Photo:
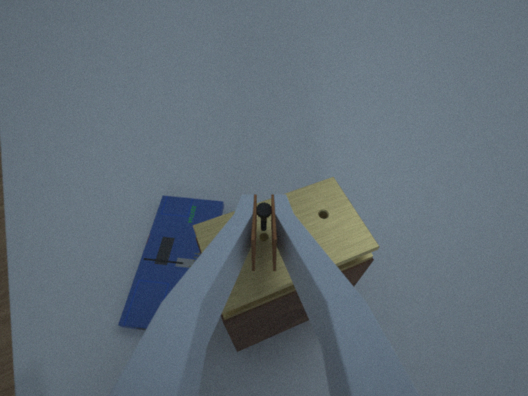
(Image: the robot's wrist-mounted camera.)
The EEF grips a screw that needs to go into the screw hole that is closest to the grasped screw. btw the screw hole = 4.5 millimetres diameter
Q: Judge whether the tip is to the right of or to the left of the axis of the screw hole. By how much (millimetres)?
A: 0 mm
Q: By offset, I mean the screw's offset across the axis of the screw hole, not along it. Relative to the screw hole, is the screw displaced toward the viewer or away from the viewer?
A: Away from the viewer
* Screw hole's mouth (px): (264, 236)
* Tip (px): (263, 228)
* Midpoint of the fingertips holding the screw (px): (263, 207)
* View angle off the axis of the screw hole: 26 deg
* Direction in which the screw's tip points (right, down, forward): [-0.01, 0.54, 0.84]
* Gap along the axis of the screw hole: 1 mm
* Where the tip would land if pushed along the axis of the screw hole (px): (263, 229)
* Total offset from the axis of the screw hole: 4 mm
